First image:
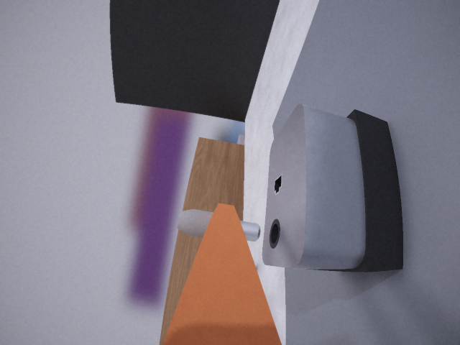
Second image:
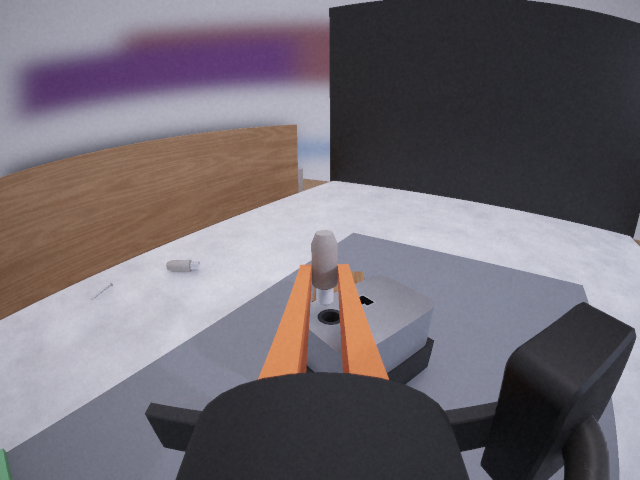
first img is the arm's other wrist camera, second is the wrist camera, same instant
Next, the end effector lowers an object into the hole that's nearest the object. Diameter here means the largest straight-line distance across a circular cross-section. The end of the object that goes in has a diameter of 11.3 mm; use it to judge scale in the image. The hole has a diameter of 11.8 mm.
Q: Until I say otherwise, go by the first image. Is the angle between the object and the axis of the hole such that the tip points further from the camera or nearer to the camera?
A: nearer
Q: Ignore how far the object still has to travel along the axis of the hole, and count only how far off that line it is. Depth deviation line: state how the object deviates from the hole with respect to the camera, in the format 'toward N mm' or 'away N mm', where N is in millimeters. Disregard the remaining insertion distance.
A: away 6.7 mm
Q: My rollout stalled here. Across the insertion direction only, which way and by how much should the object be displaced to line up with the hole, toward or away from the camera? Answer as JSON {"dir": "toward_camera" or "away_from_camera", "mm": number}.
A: {"dir": "toward_camera", "mm": 6.7}
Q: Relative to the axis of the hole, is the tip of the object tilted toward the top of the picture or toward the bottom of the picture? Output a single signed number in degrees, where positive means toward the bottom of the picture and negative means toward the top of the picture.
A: 1
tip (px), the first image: (258, 232)
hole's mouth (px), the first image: (274, 233)
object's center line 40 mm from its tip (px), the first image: (192, 222)
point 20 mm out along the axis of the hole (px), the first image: (241, 229)
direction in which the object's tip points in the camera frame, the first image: [0.98, 0.17, 0.06]
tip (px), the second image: (324, 302)
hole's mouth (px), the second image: (330, 316)
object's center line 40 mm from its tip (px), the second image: (324, 245)
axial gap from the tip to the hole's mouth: 7.6 mm
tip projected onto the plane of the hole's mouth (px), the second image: (324, 311)
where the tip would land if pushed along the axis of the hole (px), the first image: (270, 234)
